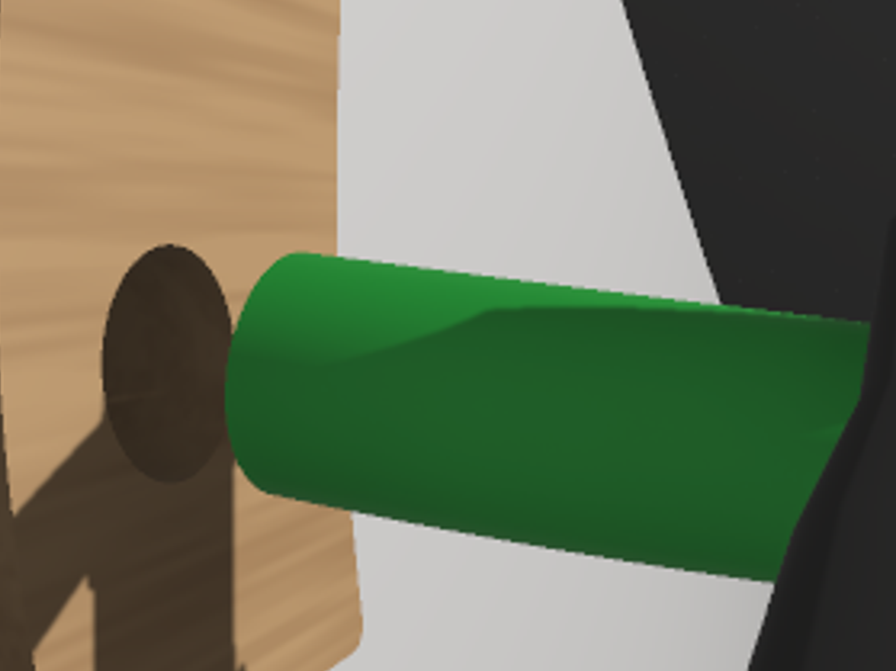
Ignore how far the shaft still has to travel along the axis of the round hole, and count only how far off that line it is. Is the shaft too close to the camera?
No.
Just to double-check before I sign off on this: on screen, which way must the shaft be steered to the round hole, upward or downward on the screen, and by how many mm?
Upward, 1 mm
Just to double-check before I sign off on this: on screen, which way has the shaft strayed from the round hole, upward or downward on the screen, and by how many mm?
Downward, 1 mm
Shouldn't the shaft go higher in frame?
Yes
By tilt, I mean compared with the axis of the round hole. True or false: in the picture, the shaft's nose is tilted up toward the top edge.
True
